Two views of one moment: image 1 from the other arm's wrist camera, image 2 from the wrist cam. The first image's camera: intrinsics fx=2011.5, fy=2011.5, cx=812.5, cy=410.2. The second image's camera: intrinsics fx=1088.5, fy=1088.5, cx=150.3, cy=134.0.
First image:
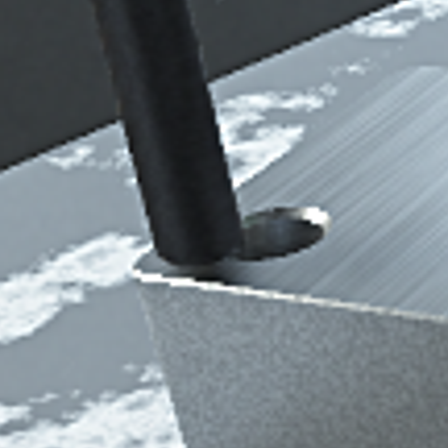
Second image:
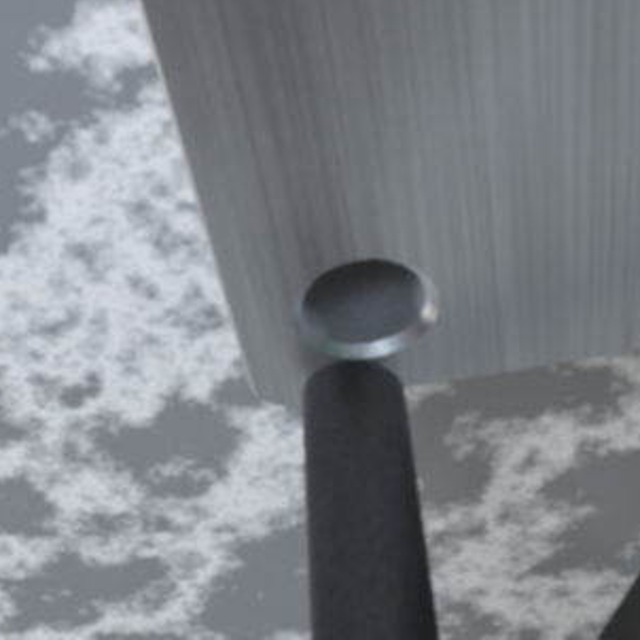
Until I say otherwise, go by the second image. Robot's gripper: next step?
Tilt the held peg's rear end 4° right and 6° away from the camera, pivoting on its tip. Move the held peg 3.4 mm right and 11.3 mm towards the camera. Then push it straight in.
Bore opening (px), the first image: (272, 233)
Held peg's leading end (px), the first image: (203, 255)
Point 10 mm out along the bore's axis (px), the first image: (257, 170)
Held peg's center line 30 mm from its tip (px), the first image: (150, 45)
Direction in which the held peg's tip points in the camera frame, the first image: [0.11, 0.90, 0.41]
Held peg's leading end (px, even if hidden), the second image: (352, 387)
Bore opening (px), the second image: (365, 310)
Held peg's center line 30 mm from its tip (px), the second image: (372, 612)
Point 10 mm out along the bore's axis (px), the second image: (380, 379)
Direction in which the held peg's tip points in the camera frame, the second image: [0.09, -0.55, 0.83]
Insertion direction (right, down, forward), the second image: [-0.01, -0.62, 0.78]
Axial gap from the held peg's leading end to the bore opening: 1.8 mm
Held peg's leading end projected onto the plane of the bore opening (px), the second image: (349, 375)
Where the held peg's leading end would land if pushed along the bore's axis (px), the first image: (206, 266)
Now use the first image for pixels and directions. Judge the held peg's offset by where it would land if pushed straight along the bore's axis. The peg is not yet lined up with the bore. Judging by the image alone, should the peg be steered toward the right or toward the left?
Toward the right
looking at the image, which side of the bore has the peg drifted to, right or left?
left
